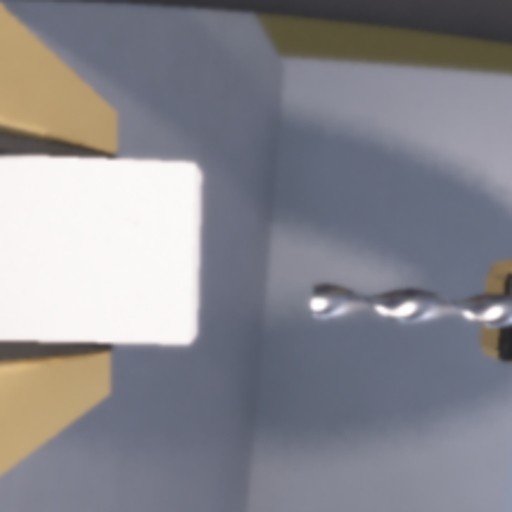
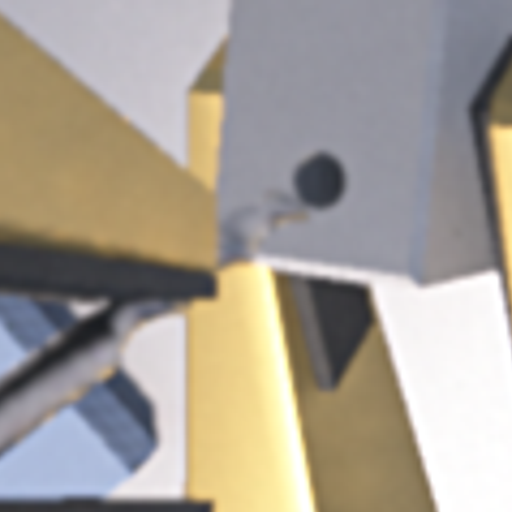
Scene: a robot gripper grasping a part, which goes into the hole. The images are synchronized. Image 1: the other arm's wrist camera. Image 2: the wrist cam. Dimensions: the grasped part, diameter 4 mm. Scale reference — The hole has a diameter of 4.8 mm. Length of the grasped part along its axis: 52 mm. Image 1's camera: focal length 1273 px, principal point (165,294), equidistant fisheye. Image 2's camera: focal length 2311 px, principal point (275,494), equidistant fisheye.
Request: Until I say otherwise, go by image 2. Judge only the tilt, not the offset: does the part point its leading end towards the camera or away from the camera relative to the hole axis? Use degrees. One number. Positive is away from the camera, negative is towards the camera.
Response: -1.8
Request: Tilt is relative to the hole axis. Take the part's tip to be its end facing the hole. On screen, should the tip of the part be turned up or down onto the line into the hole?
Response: down
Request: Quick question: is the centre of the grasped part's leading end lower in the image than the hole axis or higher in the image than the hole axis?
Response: Lower
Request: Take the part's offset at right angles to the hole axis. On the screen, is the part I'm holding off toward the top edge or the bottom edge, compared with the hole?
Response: bottom
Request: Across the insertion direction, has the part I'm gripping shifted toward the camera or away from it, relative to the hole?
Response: It has shifted toward the camera.
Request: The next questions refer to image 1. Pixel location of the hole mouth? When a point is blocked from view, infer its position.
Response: (185,257)
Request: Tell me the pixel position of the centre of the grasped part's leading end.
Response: (312,300)
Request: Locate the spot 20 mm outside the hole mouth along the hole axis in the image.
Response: (354,262)
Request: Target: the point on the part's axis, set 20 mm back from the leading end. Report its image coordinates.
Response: (484,309)
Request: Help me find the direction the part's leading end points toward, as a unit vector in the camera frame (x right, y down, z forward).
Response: [-1.00, -0.06, 0.06]
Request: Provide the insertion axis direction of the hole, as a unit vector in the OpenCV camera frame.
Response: [-0.98, -0.03, -0.19]
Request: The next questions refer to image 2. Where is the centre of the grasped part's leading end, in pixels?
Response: (287,204)
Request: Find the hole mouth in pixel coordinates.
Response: (319,180)
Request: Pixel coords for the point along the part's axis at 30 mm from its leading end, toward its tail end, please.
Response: (86,351)
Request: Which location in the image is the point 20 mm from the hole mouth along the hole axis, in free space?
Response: (202,194)
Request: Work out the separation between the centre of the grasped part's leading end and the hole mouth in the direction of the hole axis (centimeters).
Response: 1.49 cm
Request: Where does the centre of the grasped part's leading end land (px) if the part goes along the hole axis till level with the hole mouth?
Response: (369,193)
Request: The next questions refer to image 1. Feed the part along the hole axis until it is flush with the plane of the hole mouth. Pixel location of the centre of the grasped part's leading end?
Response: (185,297)
